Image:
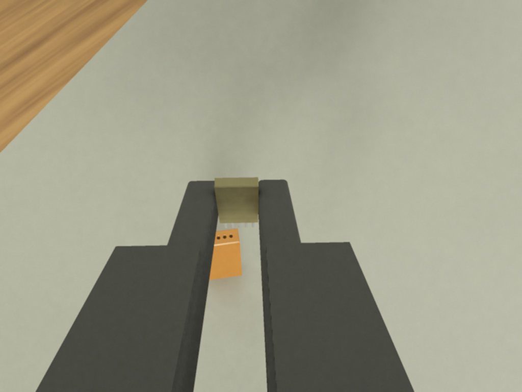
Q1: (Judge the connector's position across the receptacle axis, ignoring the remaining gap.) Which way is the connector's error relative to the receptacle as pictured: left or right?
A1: Right
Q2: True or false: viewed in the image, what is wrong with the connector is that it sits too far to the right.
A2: True
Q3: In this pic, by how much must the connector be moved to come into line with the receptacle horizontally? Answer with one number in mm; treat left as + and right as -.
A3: +8.5 mm
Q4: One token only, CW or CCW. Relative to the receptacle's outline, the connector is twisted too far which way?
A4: CW
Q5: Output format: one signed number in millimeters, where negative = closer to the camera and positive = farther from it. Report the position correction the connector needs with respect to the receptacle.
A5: 3.8
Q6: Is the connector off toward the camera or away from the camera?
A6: toward the camera
